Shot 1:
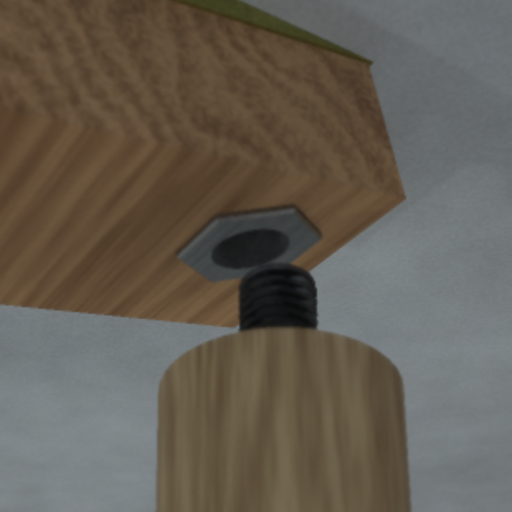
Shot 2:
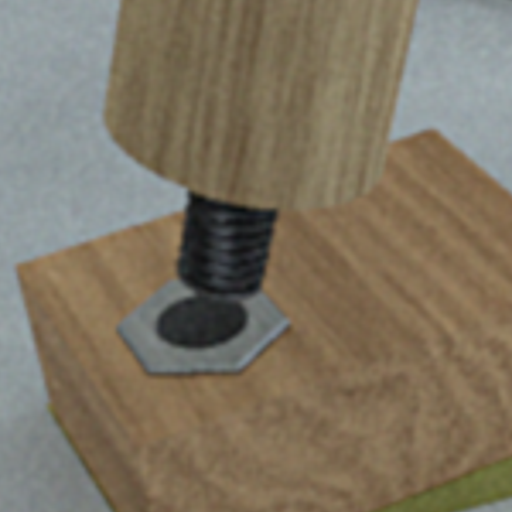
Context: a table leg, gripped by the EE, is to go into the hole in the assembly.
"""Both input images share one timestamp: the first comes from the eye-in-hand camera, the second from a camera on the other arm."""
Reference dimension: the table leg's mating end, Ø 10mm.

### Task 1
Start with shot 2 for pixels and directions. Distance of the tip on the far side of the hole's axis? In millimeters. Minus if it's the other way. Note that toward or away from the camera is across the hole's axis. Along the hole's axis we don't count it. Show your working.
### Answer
Shot 2: tip at (219, 278), hole at (201, 321)
Shot 1: tip at (277, 285), hole at (250, 249)
Let g be the gap along the axis, d the offset away from shot 2's camera, and s the offset to the right in shot 2
s ≈ 2.6 mm
In shot 2 it looks 4.2 mm out along the axis: 0.82 g + 0.57 d = 4.2
In shot 1 it looks 2.4 mm across the axis (right is positive): -0.86 d - 0.51 s = 2.4
Solving: g = 8.1 mm, d = -4.3 mm
=> -4.3
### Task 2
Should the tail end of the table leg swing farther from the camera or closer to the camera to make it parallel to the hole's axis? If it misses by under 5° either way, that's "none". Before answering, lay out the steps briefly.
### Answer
If it were straight, the table leg would be seen about 57° from end-on
It's seen about 59° from end-on
Its tail end leans 59 - 57 = 2° farther from the camera, so its tip points closer to the camera
=> none
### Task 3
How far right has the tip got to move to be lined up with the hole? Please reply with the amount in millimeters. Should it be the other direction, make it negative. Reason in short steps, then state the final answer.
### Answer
Tip at (219, 278), hole at (201, 321)
Gap along the axis ≈ 8.1 mm
Pushed straight in, it lands at (228, 340)
Its miss has a component of 23.1 px right
Scale that way ≈ 8.86 px/mm
Offset = 23.1 / 8.86 = 2.6 mm
=> -2.6
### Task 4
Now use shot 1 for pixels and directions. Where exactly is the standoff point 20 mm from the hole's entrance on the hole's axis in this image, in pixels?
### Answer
(279, 387)
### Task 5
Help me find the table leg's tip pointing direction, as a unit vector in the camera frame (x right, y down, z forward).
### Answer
[0.03, -0.85, 0.52]
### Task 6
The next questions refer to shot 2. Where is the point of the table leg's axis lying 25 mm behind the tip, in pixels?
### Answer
(260, 55)
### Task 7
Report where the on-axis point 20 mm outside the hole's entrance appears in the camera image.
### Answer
(176, 161)
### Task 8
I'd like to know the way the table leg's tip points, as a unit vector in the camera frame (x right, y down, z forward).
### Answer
[-0.21, 0.71, 0.68]
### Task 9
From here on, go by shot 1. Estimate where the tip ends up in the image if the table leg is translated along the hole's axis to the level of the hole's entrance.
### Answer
(265, 230)
